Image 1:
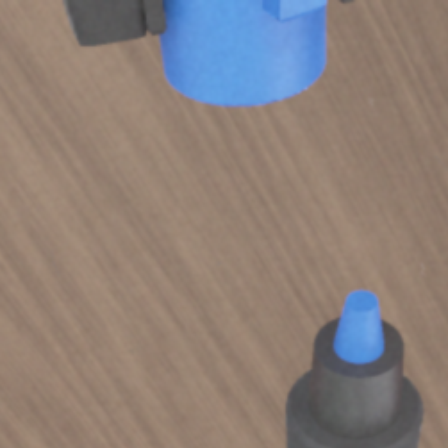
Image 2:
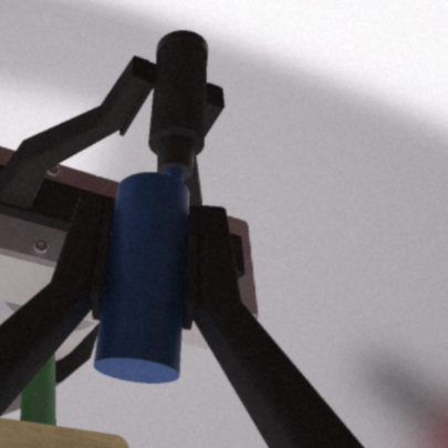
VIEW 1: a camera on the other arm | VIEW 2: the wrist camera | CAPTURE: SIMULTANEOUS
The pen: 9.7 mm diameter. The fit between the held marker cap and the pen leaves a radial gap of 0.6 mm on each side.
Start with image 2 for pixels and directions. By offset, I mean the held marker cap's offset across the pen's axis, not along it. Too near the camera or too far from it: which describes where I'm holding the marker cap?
Too near the camera.
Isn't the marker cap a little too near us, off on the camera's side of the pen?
Yes
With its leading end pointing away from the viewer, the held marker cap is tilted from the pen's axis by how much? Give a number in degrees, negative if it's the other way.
2
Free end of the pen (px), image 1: (361, 301)
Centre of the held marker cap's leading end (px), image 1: (244, 66)
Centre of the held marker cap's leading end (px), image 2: (153, 191)
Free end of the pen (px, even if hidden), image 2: (173, 191)
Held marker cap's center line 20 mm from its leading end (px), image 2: (144, 281)
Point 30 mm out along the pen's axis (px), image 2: (165, 307)
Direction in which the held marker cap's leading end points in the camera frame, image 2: [0.14, -0.85, 0.51]
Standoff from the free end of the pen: 13 mm
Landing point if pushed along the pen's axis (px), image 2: (157, 141)
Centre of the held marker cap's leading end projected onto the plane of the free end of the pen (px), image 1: (251, 189)
